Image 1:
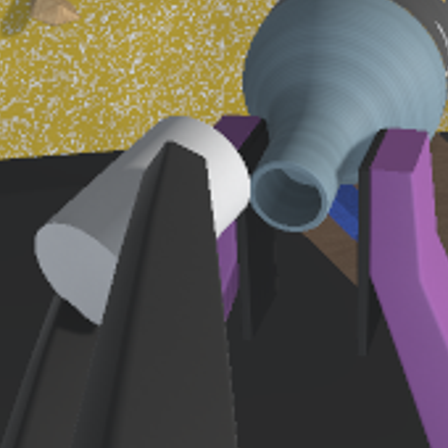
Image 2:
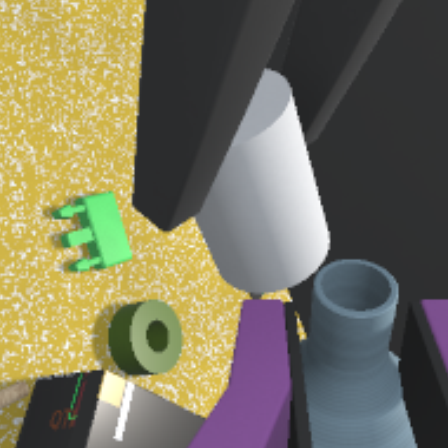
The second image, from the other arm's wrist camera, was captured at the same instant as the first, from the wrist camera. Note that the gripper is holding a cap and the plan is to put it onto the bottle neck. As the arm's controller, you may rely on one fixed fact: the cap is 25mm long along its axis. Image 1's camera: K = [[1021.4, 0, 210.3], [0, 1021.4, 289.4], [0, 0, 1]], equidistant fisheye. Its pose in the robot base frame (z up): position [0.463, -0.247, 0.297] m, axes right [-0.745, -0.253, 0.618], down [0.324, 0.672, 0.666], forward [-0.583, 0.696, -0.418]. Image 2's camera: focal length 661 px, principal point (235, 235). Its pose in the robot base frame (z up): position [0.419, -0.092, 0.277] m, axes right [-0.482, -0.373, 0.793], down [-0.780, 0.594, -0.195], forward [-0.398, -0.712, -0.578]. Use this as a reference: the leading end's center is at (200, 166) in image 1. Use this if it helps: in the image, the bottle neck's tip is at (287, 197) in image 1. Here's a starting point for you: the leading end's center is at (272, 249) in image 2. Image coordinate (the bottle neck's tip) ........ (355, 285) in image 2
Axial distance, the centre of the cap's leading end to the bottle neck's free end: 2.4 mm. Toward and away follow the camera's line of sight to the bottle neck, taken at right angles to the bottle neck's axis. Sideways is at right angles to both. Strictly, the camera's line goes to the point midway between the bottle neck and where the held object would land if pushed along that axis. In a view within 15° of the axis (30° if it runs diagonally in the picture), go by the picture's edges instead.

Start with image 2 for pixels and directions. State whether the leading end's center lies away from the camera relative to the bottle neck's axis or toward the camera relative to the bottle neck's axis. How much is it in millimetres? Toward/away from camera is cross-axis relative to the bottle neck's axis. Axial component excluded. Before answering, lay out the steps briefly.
Image 2: leading end at (272, 249), bottle neck at (355, 285)
Image 1: leading end at (200, 166), bottle neck at (287, 197)
Let g be the gap along the axis, d the offset away from image 2's camera, and s the offset to the right in image 2
s ≈ -12.2 mm
In image 2 it looks 3.5 mm out along the axis: 0.73 g + 0.68 d + 0.06 s = 3.5
In image 1 it looks 1.5 mm out along the axis: 0.61 g - 0.76 d - 0.23 s = 1.5
Solving: g = 2.4 mm, d = 3.6 mm
Answer: away, 3.6 mm
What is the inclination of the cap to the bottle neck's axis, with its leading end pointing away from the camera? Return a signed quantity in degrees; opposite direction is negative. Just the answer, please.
7
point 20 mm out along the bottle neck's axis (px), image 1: (243, 286)
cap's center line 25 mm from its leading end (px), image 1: (86, 278)
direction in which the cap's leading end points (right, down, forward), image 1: [0.56, -0.62, 0.55]
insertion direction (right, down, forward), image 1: [0.33, -0.62, 0.71]
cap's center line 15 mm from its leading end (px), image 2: (244, 170)
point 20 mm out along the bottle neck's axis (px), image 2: (372, 166)
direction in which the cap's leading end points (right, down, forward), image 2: [0.28, 0.69, 0.67]
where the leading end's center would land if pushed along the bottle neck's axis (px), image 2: (271, 261)
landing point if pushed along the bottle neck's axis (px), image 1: (205, 157)
